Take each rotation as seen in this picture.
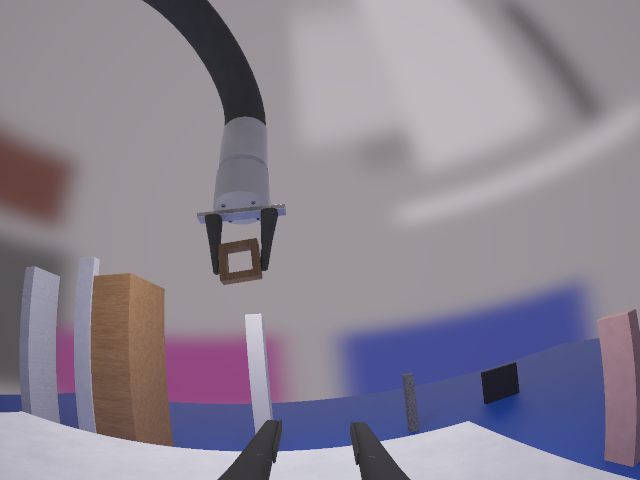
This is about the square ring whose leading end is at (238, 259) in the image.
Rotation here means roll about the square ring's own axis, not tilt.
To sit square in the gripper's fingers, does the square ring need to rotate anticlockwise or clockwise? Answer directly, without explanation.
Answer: clockwise
